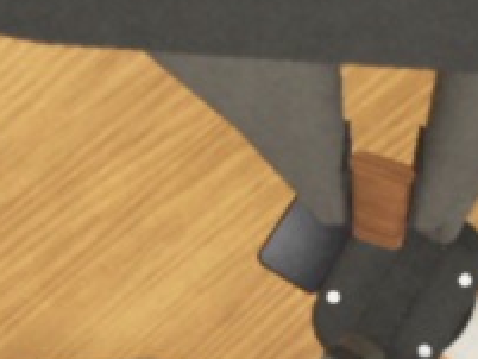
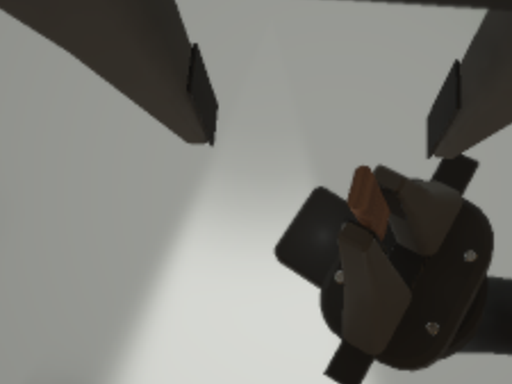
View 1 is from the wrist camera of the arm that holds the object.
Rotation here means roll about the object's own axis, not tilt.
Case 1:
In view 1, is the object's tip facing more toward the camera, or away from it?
away
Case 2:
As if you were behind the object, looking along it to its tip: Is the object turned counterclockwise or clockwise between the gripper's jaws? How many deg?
clockwise, 15 degrees
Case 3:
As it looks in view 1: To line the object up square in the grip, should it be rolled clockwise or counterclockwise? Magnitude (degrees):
counterclockwise, 15 degrees
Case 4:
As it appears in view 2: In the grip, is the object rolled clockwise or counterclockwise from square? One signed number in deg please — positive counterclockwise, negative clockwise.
15
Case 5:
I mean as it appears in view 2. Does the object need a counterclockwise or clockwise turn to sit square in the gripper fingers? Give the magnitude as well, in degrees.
clockwise, 15 degrees
